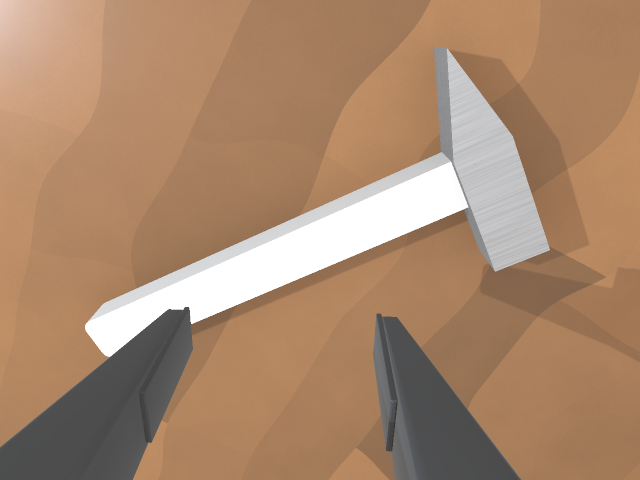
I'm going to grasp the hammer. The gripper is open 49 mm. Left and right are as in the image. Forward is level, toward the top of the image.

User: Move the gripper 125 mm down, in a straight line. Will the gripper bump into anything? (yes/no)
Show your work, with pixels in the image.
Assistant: Path of the gripper's tip: [282, 331] to [304, 194]
Height above the table: 97 mm to -28 mm
After 80 mm, a finger hits the hammer at [361, 213].
Answer: yes

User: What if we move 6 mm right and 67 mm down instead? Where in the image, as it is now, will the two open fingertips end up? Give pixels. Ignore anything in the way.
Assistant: [250, 235] and [374, 240]

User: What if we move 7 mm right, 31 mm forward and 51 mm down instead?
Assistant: [242, 167] and [387, 172]

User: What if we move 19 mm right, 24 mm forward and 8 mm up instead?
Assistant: [254, 259] and [464, 266]

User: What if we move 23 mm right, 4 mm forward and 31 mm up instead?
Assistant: [263, 392] and [501, 401]

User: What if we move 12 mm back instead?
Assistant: [195, 366] and [372, 372]

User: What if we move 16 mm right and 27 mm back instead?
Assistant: [257, 409] and [427, 415]
